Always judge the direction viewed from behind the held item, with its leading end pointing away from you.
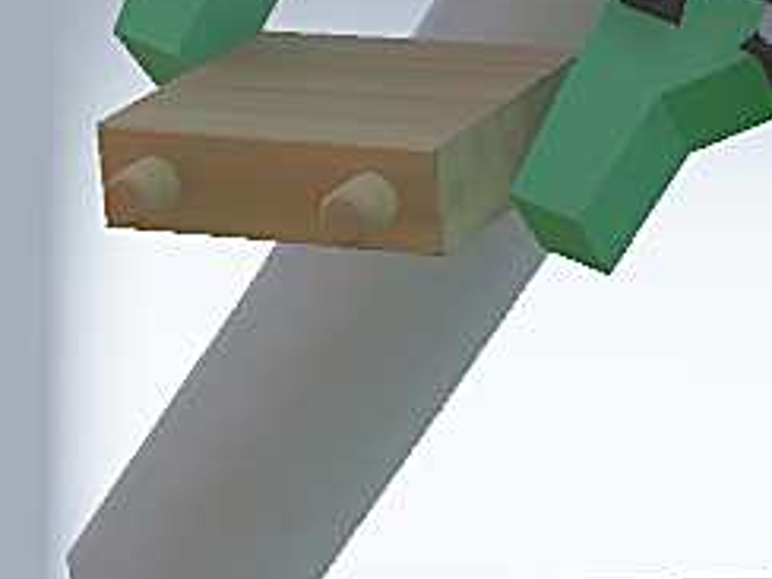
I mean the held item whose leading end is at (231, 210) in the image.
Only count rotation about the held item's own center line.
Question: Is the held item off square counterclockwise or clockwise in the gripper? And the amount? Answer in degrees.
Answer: Clockwise, 18°
